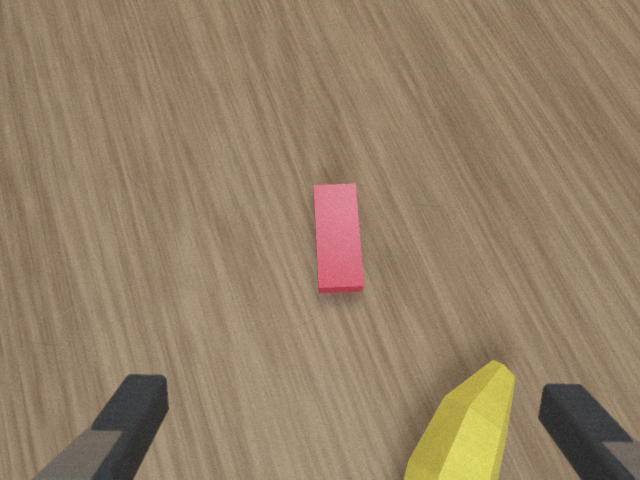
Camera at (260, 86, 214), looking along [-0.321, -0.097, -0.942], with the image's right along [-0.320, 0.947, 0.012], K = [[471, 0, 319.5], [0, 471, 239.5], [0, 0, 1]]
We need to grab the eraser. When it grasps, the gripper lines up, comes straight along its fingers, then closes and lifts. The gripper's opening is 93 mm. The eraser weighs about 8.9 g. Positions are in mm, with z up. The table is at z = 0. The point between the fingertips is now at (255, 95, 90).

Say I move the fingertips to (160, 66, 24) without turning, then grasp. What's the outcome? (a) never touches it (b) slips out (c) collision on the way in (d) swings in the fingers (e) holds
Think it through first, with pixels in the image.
Open fingertips: (241, 168) and (446, 173)
Their height above the table: 24 mm
Way in: clear.
Between the pads: nothing. They close 18 mm to the side of it.
Answer: a

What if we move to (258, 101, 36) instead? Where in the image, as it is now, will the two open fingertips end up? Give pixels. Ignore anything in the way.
(223, 413) and (485, 419)

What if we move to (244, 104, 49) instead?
(243, 374) and (517, 380)
